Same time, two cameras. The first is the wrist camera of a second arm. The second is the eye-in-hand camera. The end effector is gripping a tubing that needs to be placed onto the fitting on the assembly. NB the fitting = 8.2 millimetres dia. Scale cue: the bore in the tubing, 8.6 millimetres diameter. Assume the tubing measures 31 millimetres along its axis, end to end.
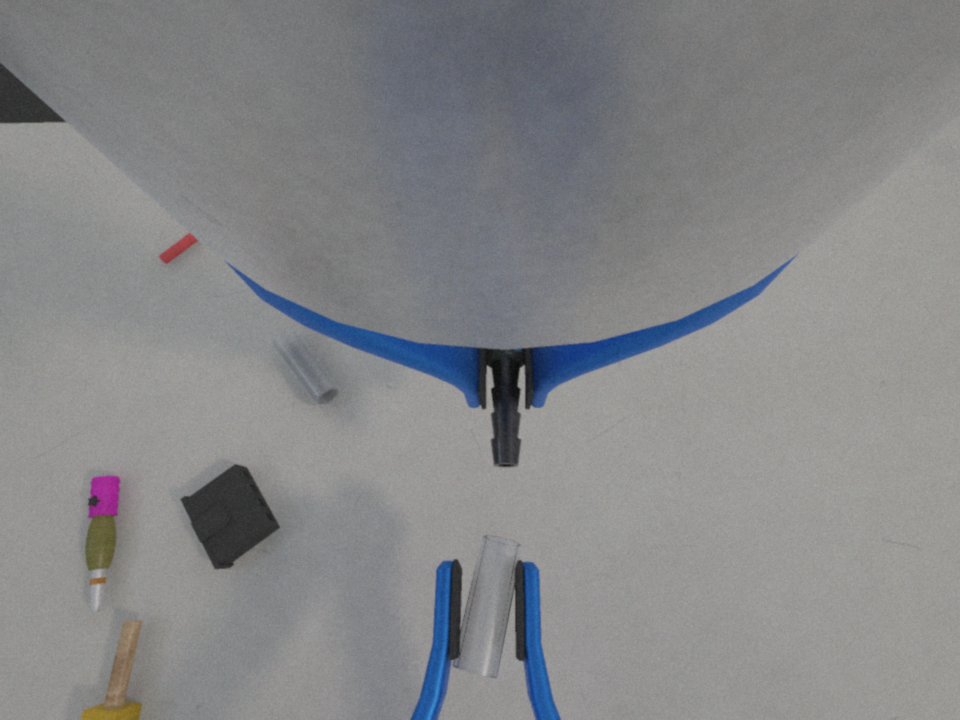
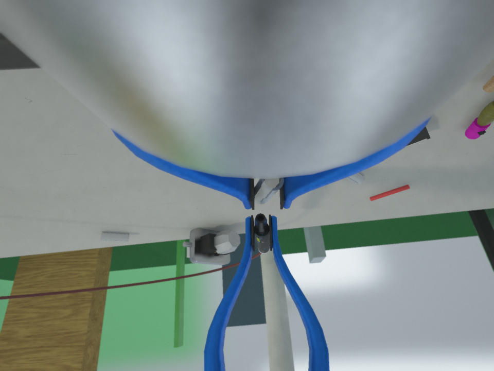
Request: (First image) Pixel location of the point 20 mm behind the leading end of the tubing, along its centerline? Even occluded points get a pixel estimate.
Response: (484, 623)
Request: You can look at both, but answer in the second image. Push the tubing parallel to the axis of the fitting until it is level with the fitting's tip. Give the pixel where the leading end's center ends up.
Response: (261, 204)
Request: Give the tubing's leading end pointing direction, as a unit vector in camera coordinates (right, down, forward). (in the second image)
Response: [-0.15, 0.27, 0.95]
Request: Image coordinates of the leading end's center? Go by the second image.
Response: (260, 195)
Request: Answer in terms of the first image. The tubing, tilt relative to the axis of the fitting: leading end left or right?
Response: right
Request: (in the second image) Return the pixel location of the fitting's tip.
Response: (260, 218)
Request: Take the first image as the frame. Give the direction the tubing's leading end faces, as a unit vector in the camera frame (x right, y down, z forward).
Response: [0.23, -0.87, 0.44]
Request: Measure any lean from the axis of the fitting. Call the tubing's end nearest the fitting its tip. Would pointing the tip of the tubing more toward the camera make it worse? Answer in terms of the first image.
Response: No
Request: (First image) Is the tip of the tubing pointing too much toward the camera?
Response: No
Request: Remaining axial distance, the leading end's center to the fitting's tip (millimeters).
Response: 18.2 mm
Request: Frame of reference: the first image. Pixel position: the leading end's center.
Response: (502, 540)
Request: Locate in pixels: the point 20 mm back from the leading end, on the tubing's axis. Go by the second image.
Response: (268, 185)
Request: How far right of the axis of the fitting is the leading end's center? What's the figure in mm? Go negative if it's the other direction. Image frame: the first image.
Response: -1.0
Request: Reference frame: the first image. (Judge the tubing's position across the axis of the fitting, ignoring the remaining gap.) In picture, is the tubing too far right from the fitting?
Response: No
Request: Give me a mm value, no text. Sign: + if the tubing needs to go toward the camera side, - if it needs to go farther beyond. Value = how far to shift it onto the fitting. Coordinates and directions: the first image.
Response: 8.9
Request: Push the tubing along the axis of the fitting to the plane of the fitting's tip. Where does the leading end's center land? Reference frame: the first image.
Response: (502, 471)
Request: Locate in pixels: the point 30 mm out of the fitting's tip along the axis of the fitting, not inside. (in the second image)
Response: (258, 203)
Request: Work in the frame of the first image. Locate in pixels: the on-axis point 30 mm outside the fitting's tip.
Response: (506, 591)
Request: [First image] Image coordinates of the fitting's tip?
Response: (506, 465)
